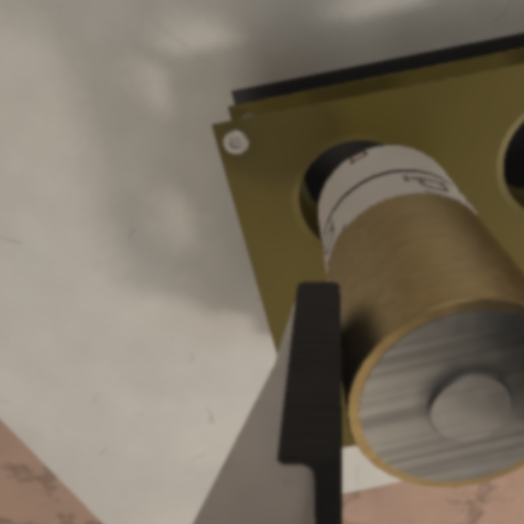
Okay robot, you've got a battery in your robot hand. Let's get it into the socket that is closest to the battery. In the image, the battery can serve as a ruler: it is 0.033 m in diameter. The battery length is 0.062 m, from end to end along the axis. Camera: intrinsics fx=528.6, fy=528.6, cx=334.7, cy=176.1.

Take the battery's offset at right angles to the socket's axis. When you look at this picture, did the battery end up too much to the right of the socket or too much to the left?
right
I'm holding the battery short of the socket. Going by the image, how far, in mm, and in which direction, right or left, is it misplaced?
6.3 mm, right
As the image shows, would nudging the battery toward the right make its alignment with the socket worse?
Yes
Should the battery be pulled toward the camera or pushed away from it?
pushed
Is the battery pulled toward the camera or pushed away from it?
pulled
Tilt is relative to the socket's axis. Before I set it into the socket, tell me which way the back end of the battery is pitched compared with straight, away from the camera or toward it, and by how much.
Away from the camera by 3°
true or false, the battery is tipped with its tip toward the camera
true
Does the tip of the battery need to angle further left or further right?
Further right
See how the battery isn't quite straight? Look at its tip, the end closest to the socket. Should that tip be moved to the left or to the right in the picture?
Right
